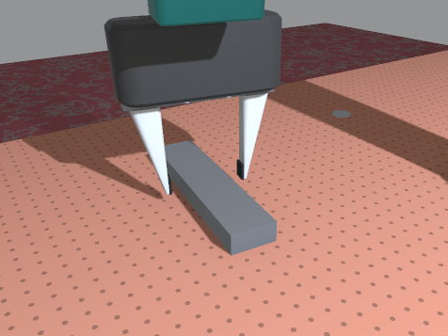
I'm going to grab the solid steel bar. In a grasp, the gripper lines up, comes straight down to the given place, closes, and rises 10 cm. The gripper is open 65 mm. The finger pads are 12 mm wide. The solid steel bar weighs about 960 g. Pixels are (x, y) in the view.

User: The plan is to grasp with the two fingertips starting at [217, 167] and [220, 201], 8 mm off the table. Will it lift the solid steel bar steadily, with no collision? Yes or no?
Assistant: No
